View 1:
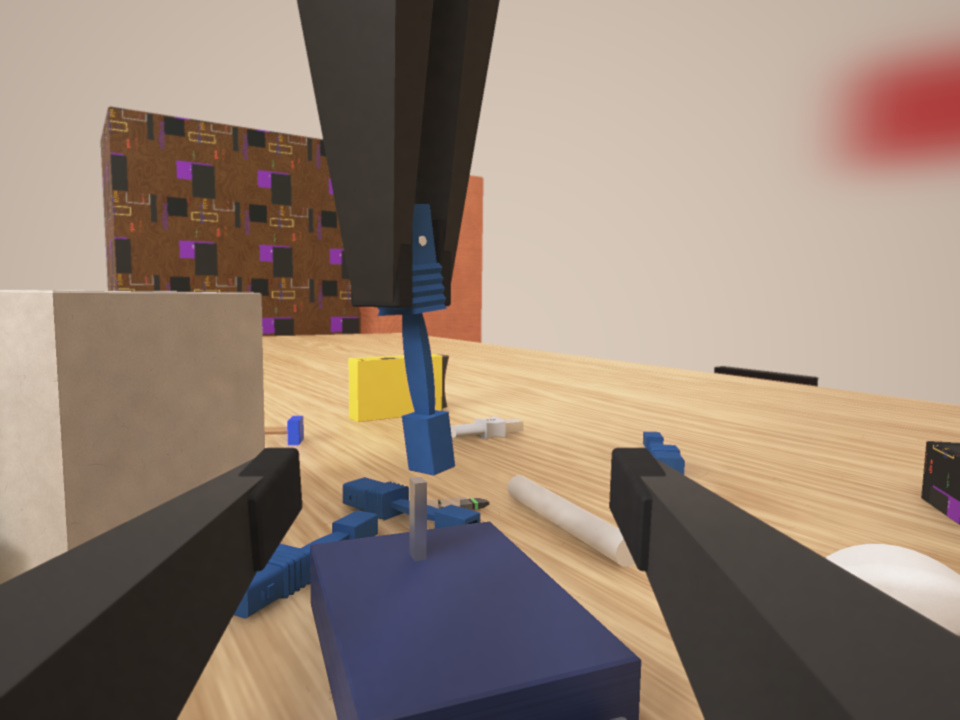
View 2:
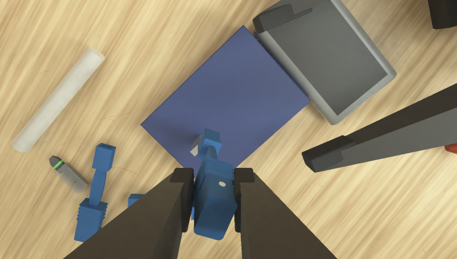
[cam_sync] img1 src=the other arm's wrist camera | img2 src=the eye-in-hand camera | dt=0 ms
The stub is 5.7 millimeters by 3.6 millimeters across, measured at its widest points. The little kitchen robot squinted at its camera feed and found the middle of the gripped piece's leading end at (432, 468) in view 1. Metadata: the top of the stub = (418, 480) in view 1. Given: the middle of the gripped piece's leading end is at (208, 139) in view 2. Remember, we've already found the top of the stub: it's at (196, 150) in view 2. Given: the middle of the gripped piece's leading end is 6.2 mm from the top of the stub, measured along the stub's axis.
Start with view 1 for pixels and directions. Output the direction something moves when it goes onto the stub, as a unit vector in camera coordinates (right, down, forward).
[-0.01, 0.99, 0.11]
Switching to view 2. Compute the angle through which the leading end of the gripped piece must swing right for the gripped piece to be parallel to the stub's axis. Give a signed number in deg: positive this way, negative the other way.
6
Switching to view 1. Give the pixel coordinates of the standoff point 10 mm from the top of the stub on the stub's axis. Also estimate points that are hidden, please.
(418, 446)
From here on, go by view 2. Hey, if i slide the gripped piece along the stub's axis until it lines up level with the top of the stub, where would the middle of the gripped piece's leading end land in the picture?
(209, 136)
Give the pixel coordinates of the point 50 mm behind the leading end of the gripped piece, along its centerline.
(212, 187)
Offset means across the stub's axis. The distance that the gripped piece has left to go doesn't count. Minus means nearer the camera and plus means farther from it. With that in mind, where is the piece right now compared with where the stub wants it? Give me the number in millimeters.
-9.6 mm
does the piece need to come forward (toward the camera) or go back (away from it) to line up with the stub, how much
back, 9.6 mm
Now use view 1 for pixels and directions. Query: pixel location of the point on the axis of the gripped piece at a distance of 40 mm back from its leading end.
(413, 322)
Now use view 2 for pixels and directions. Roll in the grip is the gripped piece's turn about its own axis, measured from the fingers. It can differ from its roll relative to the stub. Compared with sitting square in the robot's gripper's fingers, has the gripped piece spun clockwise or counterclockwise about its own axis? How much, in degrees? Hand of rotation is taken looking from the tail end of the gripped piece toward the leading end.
Clockwise, 22 degrees
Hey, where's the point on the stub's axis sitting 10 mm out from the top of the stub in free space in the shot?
(194, 156)
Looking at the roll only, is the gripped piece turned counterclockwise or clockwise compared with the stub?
Counterclockwise
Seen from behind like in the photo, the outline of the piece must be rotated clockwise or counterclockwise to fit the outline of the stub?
clockwise
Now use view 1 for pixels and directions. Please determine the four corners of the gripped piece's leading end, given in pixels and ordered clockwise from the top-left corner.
(407, 470), (430, 461), (456, 466), (433, 476)
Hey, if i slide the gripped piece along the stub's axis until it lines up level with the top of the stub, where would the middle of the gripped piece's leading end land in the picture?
(431, 490)
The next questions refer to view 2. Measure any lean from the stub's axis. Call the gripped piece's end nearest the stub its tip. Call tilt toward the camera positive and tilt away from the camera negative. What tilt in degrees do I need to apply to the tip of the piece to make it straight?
-4°
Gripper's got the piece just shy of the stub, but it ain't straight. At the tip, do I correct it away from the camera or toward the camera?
Away
